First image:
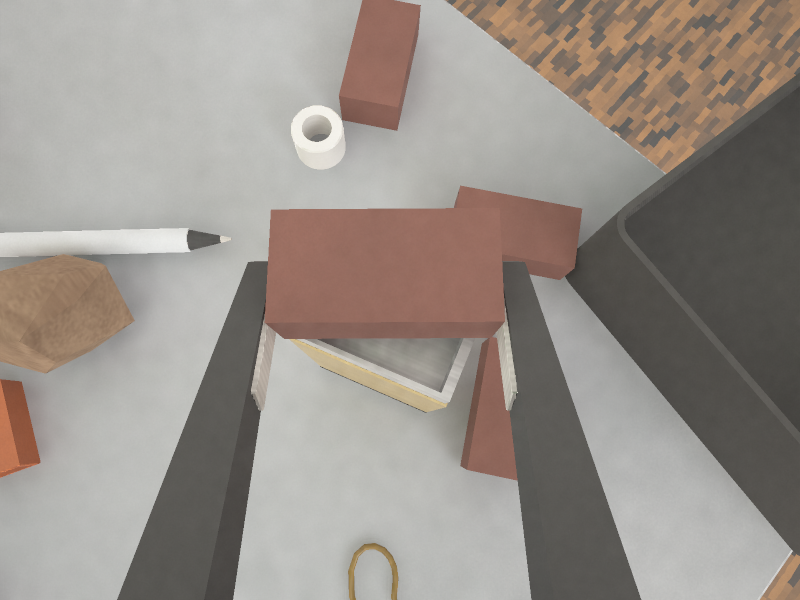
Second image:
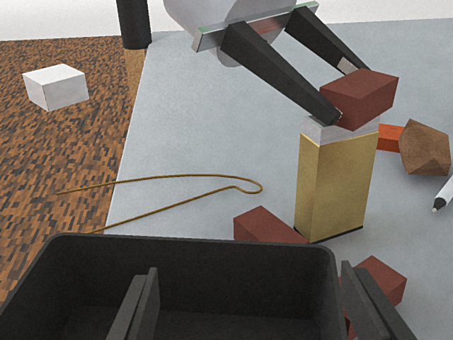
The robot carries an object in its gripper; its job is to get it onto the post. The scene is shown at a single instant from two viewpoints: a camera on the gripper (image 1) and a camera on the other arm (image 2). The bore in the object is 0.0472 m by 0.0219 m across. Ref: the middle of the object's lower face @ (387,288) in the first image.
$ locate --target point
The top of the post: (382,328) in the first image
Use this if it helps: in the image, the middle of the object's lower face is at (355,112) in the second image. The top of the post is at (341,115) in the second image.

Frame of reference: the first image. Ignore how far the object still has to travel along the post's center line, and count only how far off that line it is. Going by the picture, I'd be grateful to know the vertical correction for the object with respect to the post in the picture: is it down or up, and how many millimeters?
Down, 10 mm

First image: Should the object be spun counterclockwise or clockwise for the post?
Clockwise

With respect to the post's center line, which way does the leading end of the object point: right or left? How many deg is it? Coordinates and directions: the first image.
right, 2°

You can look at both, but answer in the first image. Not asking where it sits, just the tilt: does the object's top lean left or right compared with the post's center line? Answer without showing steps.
left

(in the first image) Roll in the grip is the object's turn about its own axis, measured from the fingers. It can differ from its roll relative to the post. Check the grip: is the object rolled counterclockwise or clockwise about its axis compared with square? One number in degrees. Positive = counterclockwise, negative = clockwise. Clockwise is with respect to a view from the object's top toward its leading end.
0
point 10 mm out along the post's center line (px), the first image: (381,322)
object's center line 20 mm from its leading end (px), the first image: (384,264)
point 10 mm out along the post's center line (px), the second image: (343,101)
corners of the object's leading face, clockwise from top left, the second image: (315,118), (356,96), (392,107), (353,132)
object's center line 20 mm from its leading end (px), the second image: (360,82)
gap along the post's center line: 5 mm
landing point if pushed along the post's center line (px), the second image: (354,120)
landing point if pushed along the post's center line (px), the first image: (387,292)
